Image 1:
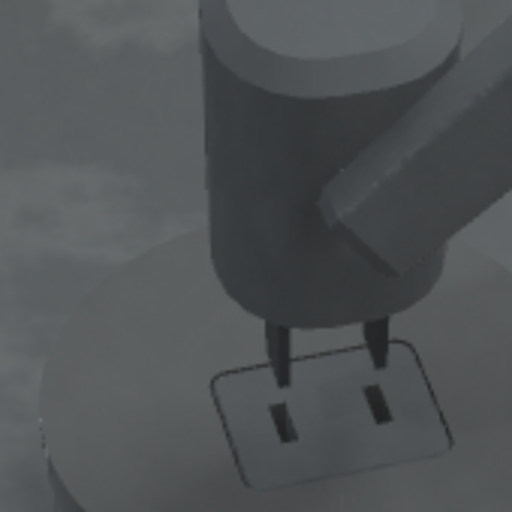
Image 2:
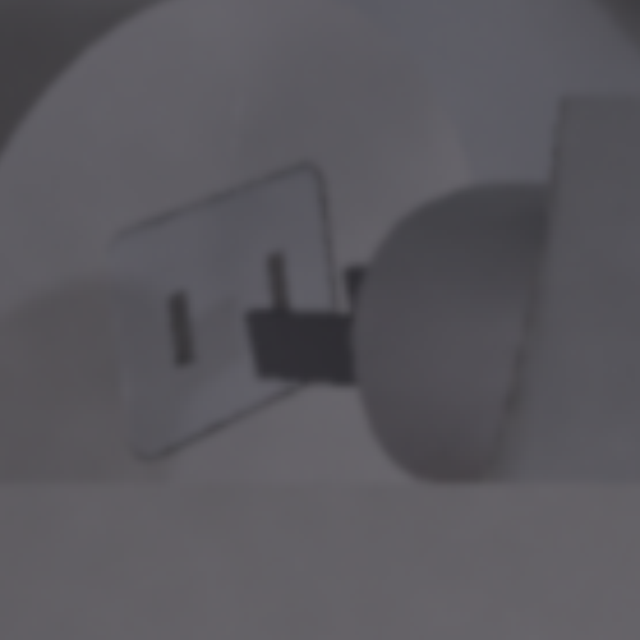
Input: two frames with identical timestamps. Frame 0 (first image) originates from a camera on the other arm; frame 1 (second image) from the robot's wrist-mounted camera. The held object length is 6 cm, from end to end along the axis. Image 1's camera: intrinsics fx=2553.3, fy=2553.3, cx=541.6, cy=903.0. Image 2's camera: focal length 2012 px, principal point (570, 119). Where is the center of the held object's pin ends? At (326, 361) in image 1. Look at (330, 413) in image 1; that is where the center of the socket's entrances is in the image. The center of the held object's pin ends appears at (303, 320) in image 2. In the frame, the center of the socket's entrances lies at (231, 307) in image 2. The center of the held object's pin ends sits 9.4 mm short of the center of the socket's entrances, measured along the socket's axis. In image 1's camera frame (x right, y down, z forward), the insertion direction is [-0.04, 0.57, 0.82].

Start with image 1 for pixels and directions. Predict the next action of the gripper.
Swing the held object's back end 7° farther from the camera, pivoting on its leading end. Then push it straight in.
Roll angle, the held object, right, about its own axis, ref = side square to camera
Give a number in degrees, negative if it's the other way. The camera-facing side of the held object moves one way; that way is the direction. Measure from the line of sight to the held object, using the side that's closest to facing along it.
16
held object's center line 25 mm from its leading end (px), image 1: (328, 223)
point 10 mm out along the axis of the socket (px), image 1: (328, 356)
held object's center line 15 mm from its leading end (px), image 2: (420, 327)
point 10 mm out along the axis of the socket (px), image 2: (305, 323)
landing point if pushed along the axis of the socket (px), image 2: (233, 305)
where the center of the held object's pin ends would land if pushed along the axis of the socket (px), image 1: (328, 414)
